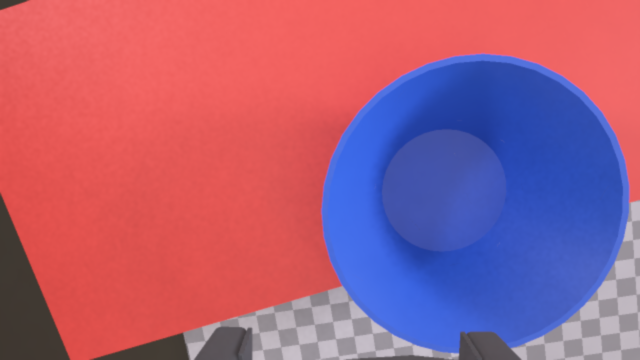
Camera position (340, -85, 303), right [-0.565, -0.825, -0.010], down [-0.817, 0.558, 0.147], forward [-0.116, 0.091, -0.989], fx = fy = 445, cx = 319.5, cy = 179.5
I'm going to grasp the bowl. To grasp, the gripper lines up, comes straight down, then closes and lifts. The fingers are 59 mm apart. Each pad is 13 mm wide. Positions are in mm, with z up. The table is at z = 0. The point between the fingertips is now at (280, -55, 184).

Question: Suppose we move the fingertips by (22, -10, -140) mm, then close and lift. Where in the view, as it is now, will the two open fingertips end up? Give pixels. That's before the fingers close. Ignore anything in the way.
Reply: (282, 186) and (381, 188)

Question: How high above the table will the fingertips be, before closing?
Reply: 44 mm

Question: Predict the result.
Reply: It swings in the fingers, since they grip too far from its center of mass.

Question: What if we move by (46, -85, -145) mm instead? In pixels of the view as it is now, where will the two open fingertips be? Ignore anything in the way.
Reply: (366, 80) and (468, 82)
